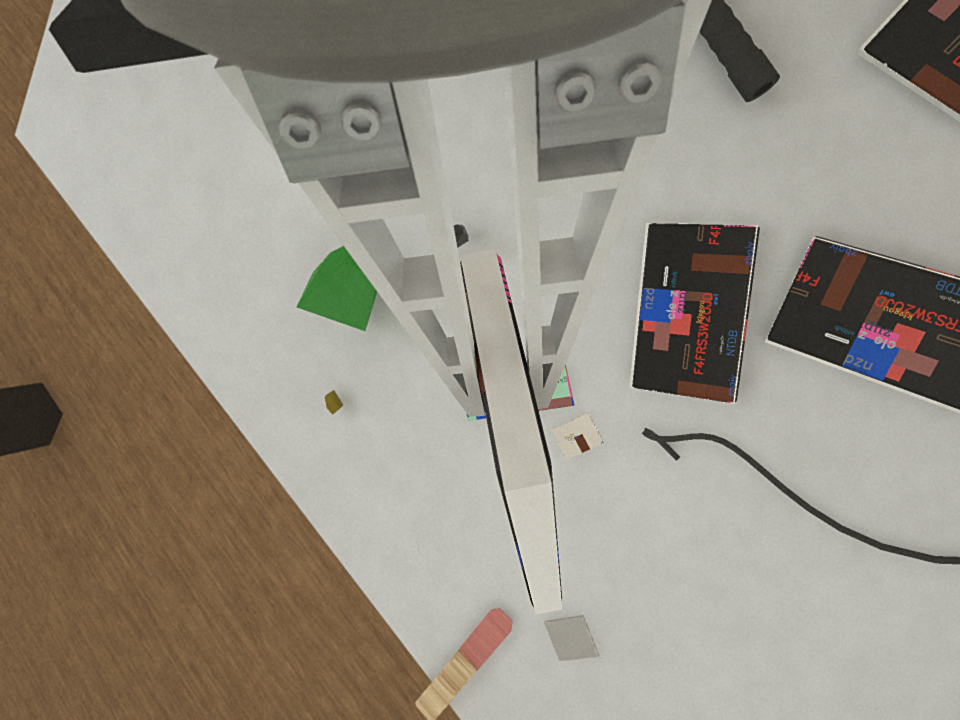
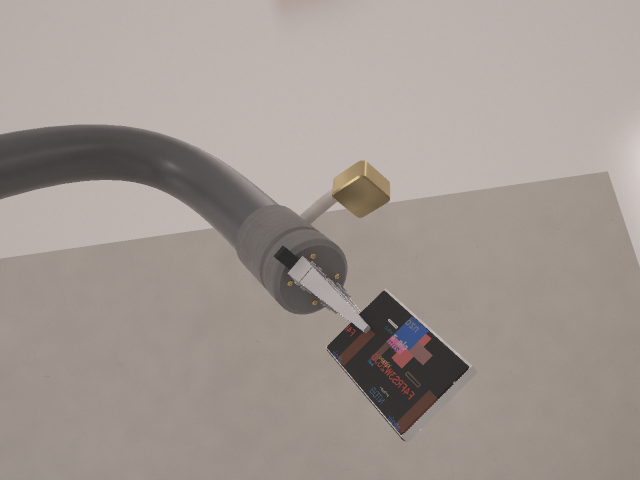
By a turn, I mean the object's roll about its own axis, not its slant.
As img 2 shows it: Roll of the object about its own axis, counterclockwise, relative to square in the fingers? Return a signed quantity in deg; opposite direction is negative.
-5
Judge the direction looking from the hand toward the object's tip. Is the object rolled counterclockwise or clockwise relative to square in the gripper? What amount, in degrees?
Counterclockwise, 5°
